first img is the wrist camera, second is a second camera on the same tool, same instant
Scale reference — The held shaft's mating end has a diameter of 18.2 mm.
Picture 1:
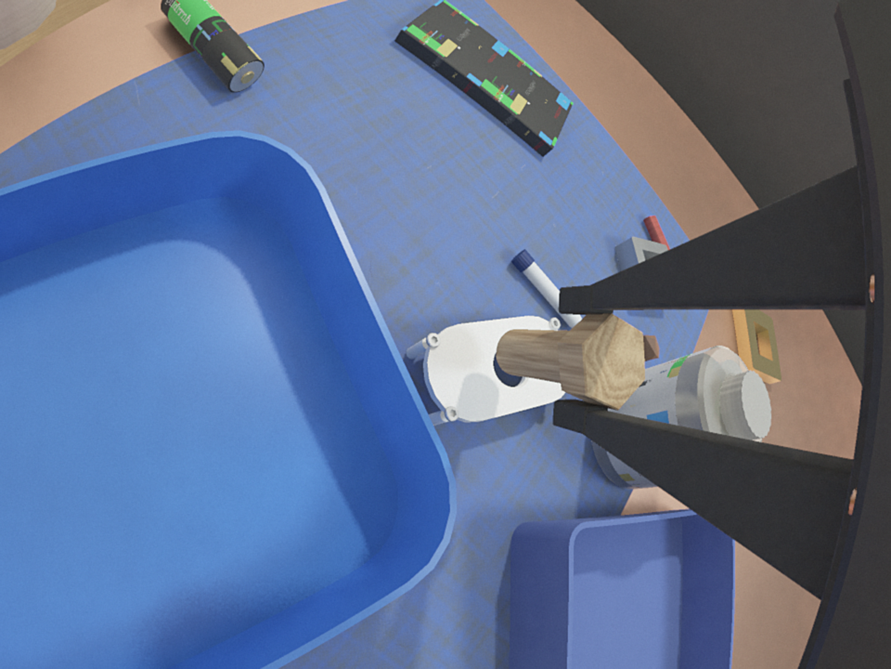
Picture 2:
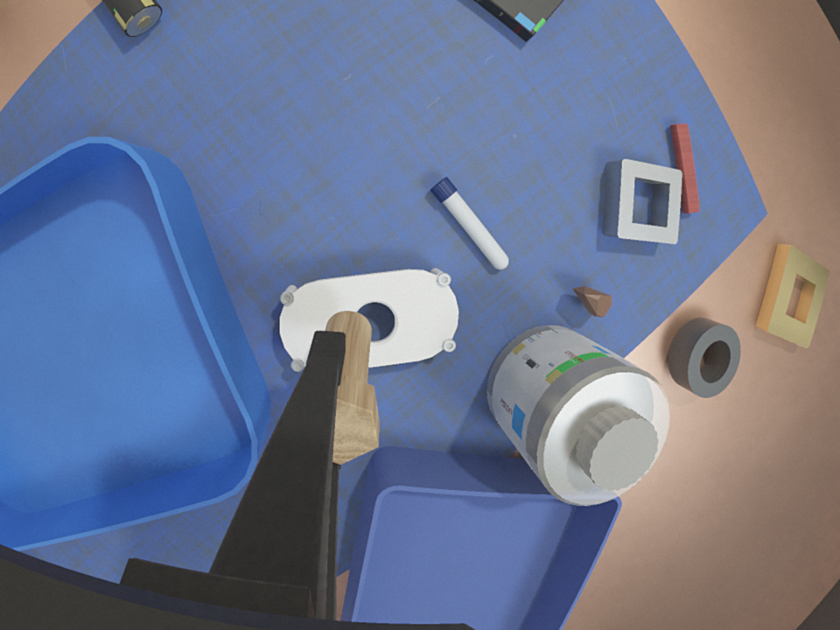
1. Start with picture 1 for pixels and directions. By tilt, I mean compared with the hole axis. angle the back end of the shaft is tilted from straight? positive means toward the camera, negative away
+11°

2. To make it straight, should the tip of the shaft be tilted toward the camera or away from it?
The tip should be tilted 11° toward the camera.

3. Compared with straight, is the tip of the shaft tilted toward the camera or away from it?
The tip is tilted 11° away from the camera.

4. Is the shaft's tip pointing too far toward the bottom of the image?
No

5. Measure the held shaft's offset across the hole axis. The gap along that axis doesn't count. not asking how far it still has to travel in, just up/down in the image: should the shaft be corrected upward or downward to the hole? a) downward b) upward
a

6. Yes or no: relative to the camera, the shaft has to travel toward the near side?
No

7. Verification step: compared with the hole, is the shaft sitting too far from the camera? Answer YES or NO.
NO

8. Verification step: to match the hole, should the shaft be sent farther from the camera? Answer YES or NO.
YES
